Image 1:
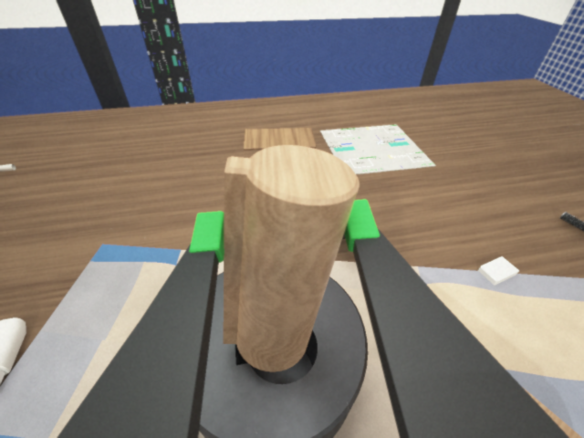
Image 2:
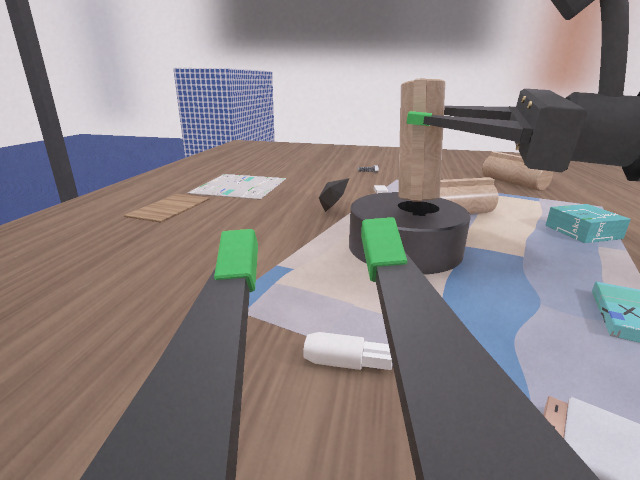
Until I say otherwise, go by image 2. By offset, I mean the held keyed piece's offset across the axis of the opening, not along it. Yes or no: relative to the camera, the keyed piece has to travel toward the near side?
No
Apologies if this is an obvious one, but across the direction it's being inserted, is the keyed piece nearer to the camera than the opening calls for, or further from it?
nearer
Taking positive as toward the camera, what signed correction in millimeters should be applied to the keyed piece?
-4.8 mm
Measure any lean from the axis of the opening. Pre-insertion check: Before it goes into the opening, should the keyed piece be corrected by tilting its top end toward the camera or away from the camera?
Its top end should be tilted 8° toward the camera.
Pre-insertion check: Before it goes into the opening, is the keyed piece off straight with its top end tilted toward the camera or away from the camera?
Its top end is tilted 8° away from the camera.
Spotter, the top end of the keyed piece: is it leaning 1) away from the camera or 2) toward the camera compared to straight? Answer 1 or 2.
1
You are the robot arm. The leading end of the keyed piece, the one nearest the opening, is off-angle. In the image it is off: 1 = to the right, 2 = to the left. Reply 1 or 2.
1
